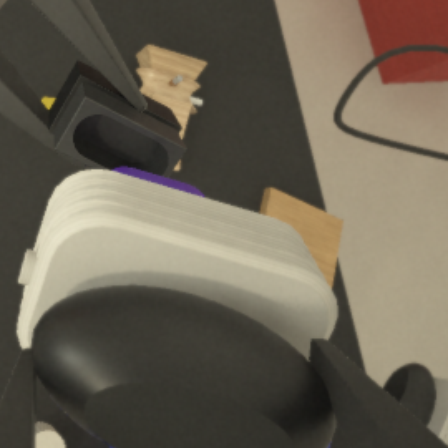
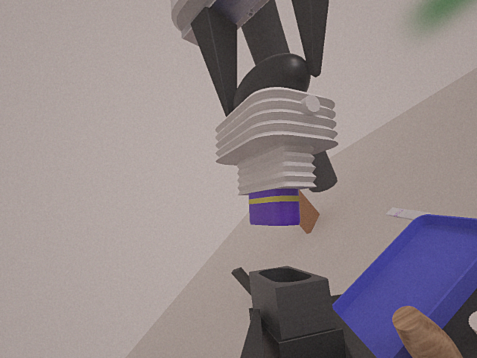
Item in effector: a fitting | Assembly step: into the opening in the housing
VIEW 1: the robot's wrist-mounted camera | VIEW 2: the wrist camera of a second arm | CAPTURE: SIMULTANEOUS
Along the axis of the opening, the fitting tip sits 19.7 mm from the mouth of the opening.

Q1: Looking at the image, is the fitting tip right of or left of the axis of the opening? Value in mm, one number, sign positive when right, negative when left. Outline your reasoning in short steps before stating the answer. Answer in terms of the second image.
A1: Tip at (273, 224), opening at (282, 274)
Gap along the axis ≈ 19.7 mm
Pushed straight in, it lands at (279, 270)
Its miss has a component of 3.0 px left
Scale that way ≈ 2.41 px/mm
Offset = 3.0 / 2.41 = 1.2 mm
So: -1.2
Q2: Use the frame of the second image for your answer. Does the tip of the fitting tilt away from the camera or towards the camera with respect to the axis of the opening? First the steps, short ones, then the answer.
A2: Tip at (273, 224)
50 mm back along its center line: (268, 117)
If it were straight, that would be at (259, 120)
The difference has a component of 1.7 px towards the camera
At about 0.84 px/mm, that's 1.7 / 0.84 = 2.0 mm
Its tail end leans asin(2.0 / 50) = 2° that way, so its tip points away from the camera
So: Away
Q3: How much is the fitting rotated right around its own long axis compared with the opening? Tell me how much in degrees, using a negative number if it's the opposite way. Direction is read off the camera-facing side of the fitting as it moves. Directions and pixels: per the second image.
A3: 13
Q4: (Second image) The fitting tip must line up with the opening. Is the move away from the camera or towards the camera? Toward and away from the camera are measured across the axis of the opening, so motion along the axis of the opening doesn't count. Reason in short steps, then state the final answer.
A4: The second image: tip at (273, 224), opening at (282, 274)
The first image: tip at (152, 196), opening at (121, 149)
Let g be the gap along the axis, d the offset away from the second image's camera, and s the offset to the right in the second image
s ≈ -1.2 mm
In the second image it looks 20.9 mm out along the axis: 0.98 g + 0.18 d = 20.9
In the first image it looks 14.5 mm out along the axis: 0.42 g + 0.82 d + 0.38 s = 14.5
Solving: g = 19.8 mm, d = 8.1 mm
So: Towards
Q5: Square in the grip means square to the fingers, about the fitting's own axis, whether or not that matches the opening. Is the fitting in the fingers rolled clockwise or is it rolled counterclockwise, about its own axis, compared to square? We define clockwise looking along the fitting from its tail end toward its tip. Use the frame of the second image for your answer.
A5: Clockwise
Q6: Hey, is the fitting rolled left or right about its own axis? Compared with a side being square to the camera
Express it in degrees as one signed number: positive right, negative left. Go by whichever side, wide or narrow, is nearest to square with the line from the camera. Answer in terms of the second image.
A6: 32
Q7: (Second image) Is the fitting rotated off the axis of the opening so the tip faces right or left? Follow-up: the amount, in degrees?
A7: Left, 5 deg
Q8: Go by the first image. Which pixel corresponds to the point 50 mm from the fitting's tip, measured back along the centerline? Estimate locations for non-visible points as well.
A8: (173, 329)
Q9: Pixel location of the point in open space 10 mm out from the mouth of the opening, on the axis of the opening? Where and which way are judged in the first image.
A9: (125, 163)
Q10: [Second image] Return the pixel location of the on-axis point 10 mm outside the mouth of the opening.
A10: (279, 248)
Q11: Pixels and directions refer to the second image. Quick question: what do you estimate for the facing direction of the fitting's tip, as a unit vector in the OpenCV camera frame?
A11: [0.03, 0.99, -0.14]
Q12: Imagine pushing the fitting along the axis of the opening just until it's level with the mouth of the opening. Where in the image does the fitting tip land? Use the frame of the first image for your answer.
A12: (140, 164)
